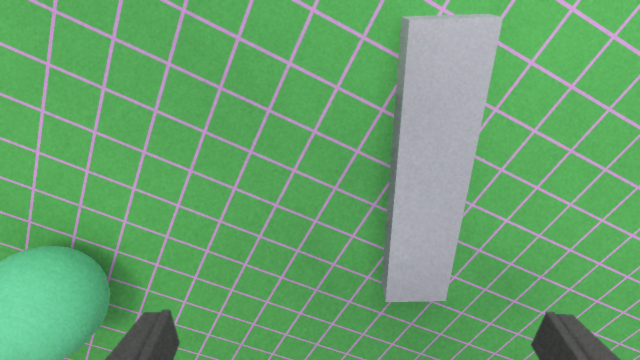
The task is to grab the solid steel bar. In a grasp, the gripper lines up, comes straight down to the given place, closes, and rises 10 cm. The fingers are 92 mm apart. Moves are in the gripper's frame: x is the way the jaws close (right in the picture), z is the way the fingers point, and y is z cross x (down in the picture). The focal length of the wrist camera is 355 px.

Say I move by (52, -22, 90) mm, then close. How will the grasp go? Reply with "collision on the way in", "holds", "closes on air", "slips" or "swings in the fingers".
closes on air

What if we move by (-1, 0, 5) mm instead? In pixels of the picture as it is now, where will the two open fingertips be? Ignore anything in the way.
(177, 309) and (521, 311)

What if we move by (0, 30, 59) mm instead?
(236, 258) and (444, 259)

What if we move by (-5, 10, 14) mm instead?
(182, 307) and (486, 309)

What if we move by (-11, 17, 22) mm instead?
(176, 304) and (452, 305)
